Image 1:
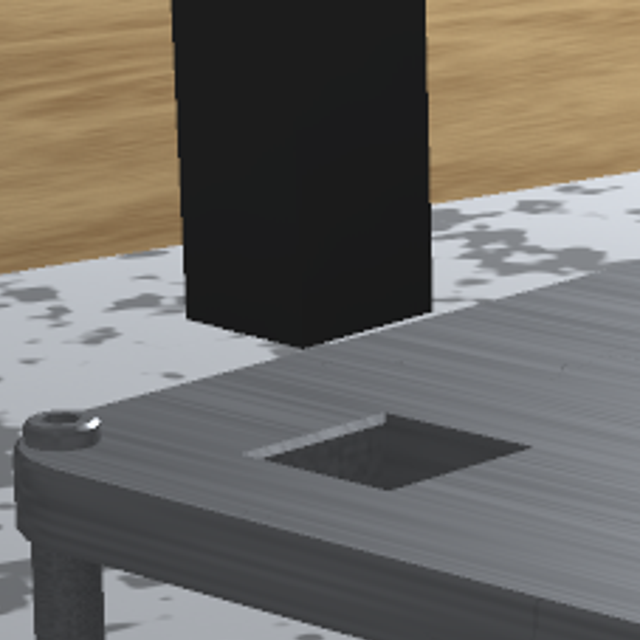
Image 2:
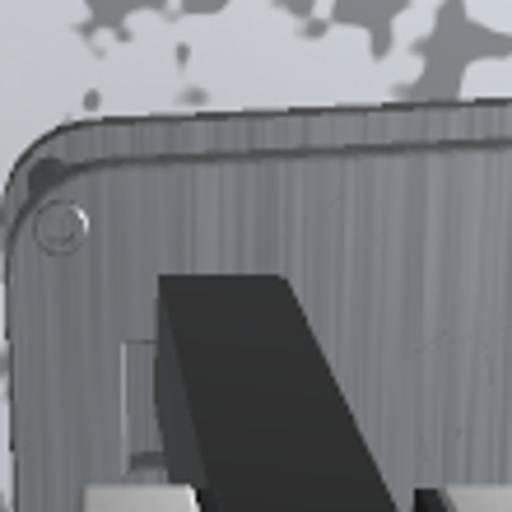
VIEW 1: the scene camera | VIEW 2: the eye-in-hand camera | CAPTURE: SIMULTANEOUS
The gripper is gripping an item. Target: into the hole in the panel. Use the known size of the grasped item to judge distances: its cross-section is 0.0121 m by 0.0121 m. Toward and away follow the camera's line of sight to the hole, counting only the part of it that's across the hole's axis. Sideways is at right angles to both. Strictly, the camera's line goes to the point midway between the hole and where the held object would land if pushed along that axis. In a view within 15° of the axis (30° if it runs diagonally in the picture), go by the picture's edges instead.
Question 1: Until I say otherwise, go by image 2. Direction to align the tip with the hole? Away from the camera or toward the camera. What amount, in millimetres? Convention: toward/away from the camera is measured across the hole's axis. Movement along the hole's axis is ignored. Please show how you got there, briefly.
Image 2: tip at (218, 337), hole at (191, 406)
Image 1: tip at (309, 315), hole at (386, 450)
Let g be the gap along the axis, d the offset away from image 2's camera, and s the offset to the right in image 2
s ≈ 5.0 mm
In image 2 it looks -5.4 mm out along the axis: 0.31 g + 0.95 d - 0.04 s = -5.4
In image 1 it looks 9.4 mm out along the axis: 0.96 g - 0.11 d + 0.24 s = 9.4
Solving: g = 7.6 mm, d = -8.0 mm
Answer: 8.0 mm away

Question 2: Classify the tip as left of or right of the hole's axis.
right

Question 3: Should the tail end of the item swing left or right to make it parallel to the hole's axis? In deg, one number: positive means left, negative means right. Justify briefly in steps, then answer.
Tip at (218, 337)
30 mm back along its center line: (249, 433)
If it were straight, that would be at (260, 431)
The difference has a component of 12.0 px left
At about 12.27 px/mm, that's 12.0 / 12.27 = 1.0 mm
Its tail end leans asin(1.0 / 30) = 2° that way, so its tip points right
Answer: -2

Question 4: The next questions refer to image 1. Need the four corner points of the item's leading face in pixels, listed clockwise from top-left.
(186, 319), (315, 283), (433, 311), (302, 349)

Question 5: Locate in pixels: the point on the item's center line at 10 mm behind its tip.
(304, 173)

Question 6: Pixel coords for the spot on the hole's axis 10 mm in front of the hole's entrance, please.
(385, 307)

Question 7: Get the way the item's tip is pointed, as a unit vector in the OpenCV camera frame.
[0.07, 0.92, 0.38]

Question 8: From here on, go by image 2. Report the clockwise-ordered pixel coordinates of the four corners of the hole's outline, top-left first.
(125, 347), (256, 340), (256, 465), (128, 470)

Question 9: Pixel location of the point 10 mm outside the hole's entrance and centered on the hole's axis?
(202, 436)

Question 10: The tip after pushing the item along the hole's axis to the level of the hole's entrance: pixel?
(209, 317)

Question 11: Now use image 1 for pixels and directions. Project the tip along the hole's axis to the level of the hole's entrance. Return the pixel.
(311, 422)

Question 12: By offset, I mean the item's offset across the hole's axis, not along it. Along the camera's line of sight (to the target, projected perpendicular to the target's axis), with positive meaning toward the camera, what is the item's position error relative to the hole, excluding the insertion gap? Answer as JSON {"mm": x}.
{"mm": -7.8}
